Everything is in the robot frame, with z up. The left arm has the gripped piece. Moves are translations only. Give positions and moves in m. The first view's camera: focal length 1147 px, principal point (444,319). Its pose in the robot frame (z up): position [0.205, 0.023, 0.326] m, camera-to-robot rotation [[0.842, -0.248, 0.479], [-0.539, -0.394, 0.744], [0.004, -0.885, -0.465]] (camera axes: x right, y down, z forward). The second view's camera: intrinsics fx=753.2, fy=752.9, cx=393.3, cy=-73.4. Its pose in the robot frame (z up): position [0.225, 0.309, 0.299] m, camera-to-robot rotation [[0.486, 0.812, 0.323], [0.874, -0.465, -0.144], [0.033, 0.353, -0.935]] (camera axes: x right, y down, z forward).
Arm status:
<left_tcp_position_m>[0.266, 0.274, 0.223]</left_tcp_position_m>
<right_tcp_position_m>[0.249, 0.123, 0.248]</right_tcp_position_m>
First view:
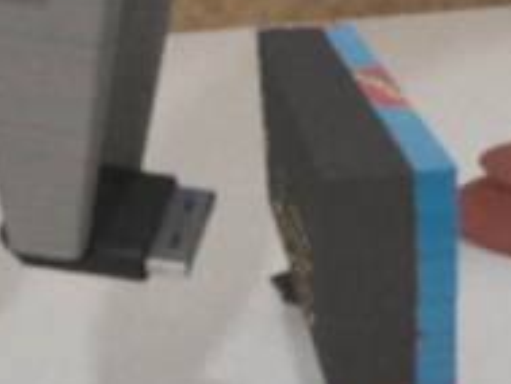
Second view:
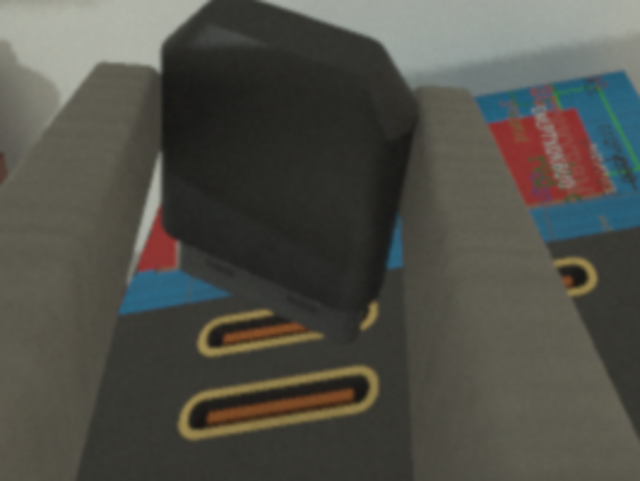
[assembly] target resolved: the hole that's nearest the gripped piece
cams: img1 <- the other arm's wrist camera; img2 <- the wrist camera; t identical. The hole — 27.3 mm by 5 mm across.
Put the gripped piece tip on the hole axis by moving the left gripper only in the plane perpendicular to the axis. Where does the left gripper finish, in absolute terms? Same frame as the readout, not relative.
[0.265, 0.270, 0.222]

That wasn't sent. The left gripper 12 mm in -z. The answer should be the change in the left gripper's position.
[0.000, 0.000, -0.012]
